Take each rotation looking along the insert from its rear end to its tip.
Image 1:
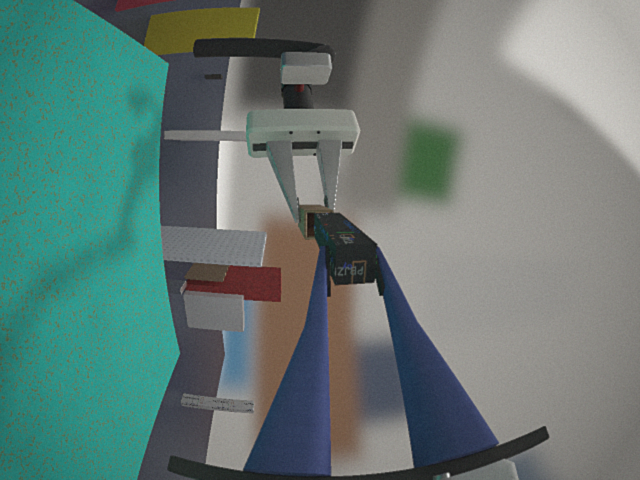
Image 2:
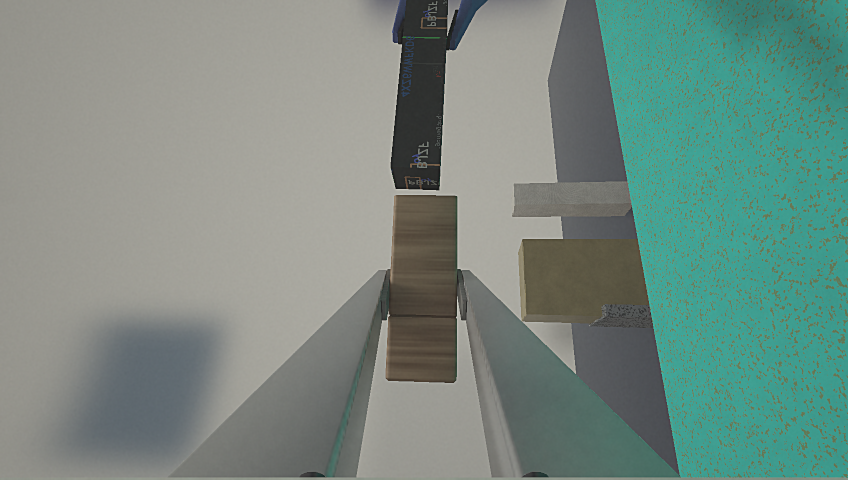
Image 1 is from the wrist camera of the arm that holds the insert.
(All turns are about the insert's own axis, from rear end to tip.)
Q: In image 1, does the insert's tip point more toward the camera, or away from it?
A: away
